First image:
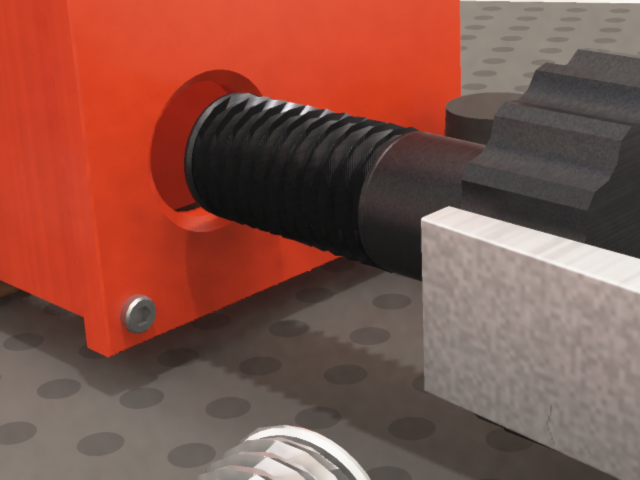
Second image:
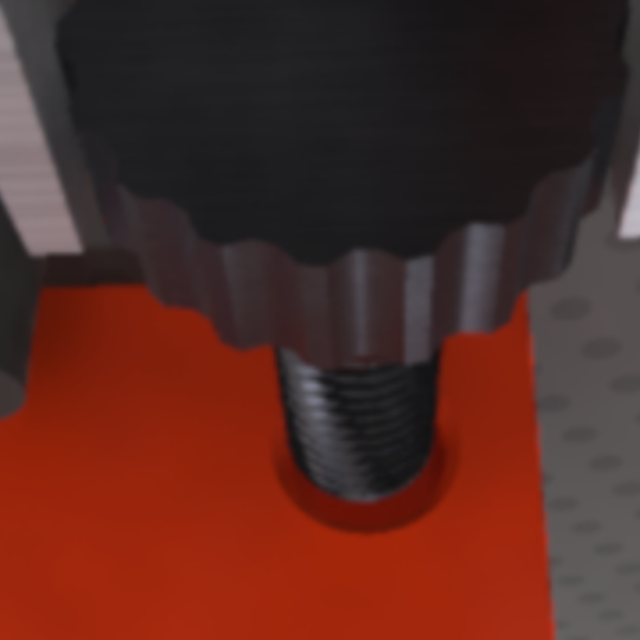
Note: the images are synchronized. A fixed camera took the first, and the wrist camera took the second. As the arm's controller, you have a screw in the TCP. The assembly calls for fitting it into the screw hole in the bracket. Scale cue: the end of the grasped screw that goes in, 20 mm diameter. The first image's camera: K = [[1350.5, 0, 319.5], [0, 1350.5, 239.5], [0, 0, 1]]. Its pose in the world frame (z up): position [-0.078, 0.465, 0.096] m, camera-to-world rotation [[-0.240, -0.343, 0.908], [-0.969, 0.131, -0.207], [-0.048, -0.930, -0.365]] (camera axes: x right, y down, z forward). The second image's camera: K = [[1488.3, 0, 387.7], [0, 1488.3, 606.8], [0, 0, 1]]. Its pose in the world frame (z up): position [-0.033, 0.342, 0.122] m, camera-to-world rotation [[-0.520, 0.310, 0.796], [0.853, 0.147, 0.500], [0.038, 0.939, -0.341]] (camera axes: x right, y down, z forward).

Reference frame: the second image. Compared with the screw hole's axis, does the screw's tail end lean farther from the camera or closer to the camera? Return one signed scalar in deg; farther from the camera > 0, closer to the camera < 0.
0
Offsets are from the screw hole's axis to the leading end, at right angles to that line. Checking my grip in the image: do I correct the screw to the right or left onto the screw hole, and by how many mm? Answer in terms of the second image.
Right, 0.6 mm
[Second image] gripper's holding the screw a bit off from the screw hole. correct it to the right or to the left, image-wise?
to the right
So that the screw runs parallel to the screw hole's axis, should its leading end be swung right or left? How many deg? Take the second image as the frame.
0 degrees
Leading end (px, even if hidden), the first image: (230, 154)
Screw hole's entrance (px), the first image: (213, 151)
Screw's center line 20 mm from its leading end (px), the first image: (323, 179)
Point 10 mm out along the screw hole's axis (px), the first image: (257, 163)
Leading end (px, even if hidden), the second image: (361, 436)
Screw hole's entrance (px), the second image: (366, 446)
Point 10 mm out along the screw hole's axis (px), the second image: (365, 412)
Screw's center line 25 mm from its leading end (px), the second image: (357, 340)
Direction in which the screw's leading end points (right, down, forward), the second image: [0.00, 0.34, 0.94]
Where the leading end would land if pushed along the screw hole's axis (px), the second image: (361, 447)
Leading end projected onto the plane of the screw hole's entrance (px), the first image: (216, 150)
